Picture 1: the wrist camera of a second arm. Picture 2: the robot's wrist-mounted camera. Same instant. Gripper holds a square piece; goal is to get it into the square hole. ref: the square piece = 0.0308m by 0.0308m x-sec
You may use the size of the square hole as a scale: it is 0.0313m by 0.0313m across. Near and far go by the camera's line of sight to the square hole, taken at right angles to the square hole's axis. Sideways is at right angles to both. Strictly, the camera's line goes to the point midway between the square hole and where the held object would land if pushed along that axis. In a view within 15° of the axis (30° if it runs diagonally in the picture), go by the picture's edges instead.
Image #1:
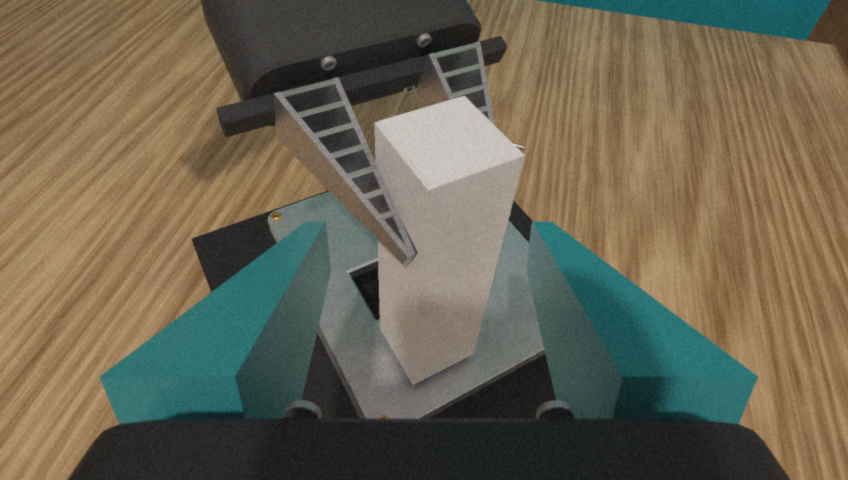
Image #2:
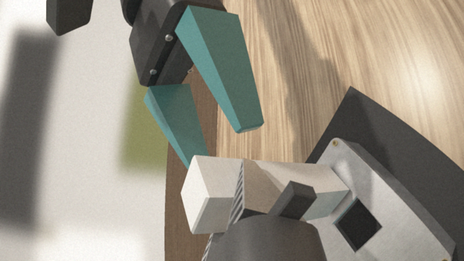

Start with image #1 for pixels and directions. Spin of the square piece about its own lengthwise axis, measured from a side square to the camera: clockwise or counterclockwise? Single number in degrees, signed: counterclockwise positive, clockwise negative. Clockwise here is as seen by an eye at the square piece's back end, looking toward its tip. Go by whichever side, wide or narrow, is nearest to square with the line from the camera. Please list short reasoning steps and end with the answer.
Across its tip, its midline runs from (398,356) to (453,329)
Square to the camera, that would run from (394,339) to (457,345)
So it's rolled about 35° counterclockwise
Answer: +35
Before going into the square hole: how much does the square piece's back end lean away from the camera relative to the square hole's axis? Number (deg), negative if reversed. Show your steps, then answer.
If it were straight, the square piece would be seen about 29° from end-on
It's seen about 29° from end-on
Its back end leans 29 - 29 = 0°
Answer: 0
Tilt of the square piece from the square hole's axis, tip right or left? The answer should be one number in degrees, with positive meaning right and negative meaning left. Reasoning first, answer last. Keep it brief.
Tip at (426,342)
50 mm back along its center line: (433,276)
If it were straight, that would be at (430,277)
The difference has a component of 2.6 px right
At about 2.66 px/mm, that's 2.6 / 2.66 = 1.0 mm
Its back end leans asin(1.0 / 50) = 1° that way, so its tip points left
Answer: -1
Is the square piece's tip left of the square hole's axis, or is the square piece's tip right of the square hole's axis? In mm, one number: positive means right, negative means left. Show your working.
Tip at (426,342), square hole at (390,282)
Gap along the axis ≈ 2.0 mm
Pushed straight in, it lands at (426,344)
Its miss has a component of 36.2 px right
Scale that way ≈ 2.11 px/mm
Offset = 36.2 / 2.11 = 17.2 mm
Answer: +17.2
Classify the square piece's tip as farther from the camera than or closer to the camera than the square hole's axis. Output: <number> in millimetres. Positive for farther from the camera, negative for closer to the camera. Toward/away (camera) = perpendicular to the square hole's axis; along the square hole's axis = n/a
-34.5
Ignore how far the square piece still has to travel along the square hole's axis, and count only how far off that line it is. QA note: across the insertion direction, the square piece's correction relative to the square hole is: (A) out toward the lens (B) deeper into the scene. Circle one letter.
B
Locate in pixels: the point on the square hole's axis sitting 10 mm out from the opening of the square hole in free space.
(390,269)
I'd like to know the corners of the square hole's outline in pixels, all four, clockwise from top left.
(348,271), (403,248), (433,292), (376,319)
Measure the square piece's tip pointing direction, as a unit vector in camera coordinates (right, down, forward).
[-0.06, 0.64, 0.76]
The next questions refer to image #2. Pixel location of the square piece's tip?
(328,190)
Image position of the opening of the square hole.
(356,225)
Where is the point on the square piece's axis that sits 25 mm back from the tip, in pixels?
(309,192)
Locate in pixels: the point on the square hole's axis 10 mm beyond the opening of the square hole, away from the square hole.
(349,228)
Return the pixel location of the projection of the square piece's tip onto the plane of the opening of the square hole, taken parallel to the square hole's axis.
(330,190)
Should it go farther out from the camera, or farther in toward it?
Farther in toward the camera, 20.7 mm.
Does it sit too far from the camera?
Yes.
